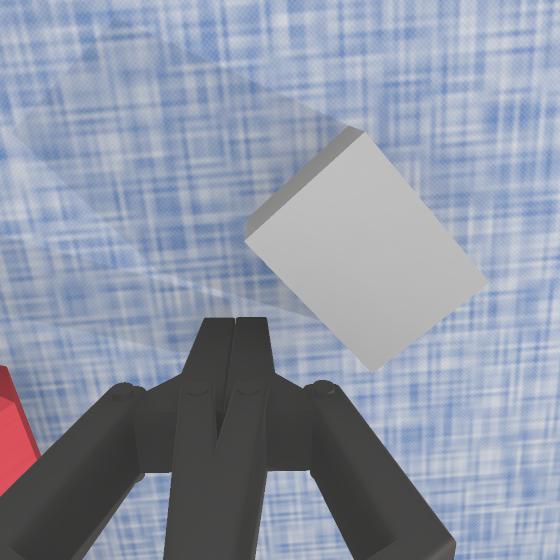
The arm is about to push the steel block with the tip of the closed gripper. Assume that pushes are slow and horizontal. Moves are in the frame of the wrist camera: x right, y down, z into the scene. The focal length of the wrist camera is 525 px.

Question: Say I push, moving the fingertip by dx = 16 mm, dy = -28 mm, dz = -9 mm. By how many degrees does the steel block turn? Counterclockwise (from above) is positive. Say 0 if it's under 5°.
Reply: -28
